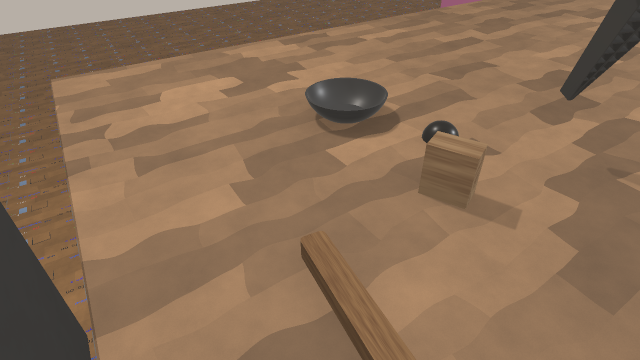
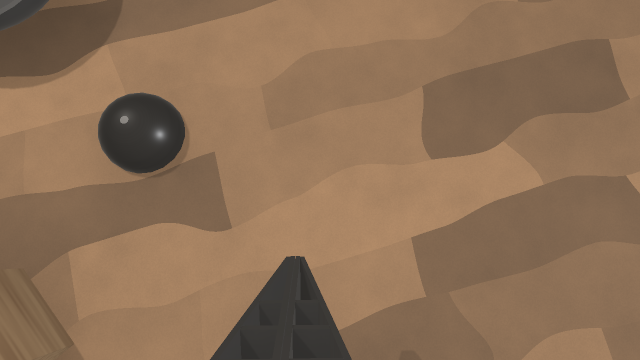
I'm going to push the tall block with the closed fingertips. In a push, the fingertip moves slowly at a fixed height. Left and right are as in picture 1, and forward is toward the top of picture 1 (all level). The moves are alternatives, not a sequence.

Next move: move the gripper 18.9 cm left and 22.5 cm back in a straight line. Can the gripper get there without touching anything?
Yes

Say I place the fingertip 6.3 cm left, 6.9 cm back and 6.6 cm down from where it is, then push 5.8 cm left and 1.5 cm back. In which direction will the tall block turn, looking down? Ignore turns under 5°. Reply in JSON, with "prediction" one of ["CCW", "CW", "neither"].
{"prediction": "CW"}

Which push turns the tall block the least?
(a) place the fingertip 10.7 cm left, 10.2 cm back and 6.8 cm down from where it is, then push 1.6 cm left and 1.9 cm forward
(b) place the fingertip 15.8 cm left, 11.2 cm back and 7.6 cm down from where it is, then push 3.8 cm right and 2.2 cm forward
(a)
